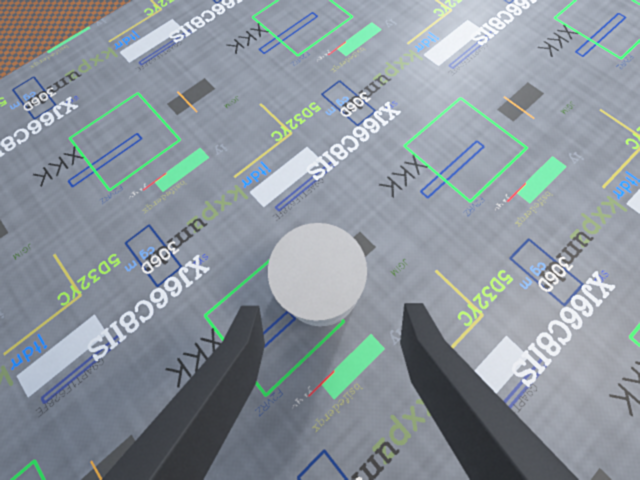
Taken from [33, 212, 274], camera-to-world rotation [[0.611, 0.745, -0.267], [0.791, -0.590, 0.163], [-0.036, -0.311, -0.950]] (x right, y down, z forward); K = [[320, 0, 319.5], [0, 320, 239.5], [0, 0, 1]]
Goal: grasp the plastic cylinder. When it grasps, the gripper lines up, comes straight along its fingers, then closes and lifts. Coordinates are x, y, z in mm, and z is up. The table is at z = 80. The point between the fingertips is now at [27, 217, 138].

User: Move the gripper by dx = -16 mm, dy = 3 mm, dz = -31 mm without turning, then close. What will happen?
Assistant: It's held firmly, and lifts cleanly.

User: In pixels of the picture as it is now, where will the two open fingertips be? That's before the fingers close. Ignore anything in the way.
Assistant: [263, 300] and [373, 298]

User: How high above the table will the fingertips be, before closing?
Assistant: 28 mm

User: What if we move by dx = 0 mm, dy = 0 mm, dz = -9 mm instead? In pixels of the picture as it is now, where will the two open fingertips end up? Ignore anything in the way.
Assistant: [266, 327] and [397, 325]

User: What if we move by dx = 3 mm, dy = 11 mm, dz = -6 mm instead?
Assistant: [290, 316] and [424, 314]

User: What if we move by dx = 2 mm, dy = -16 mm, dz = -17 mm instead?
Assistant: [244, 353] and [371, 352]

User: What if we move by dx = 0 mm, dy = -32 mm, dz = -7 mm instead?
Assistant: [202, 376] and [339, 374]
